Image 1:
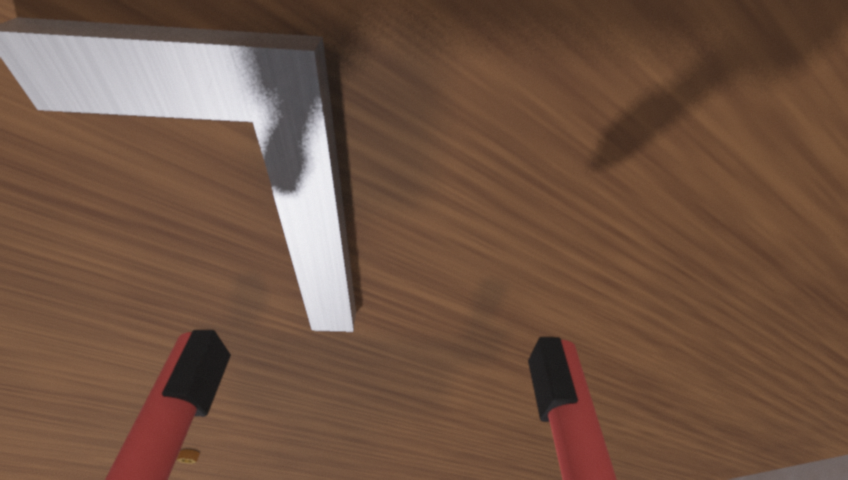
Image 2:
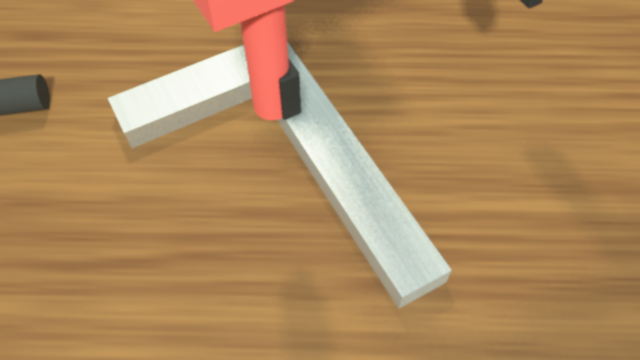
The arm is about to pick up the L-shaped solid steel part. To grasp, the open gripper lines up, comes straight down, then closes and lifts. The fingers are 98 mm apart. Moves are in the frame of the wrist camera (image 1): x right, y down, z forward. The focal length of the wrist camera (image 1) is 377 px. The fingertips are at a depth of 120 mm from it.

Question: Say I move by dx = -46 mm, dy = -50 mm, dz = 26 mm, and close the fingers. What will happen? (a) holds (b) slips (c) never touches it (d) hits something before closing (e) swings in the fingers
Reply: a

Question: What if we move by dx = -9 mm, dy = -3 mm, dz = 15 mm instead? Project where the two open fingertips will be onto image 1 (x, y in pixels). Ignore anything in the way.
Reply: [220, 321] and [494, 327]

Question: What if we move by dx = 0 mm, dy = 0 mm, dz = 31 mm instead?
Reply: [265, 321] and [510, 326]

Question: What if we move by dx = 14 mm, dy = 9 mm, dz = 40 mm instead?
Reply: [308, 337] and [538, 341]

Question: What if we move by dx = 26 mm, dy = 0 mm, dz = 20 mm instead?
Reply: [322, 327] and [585, 333]
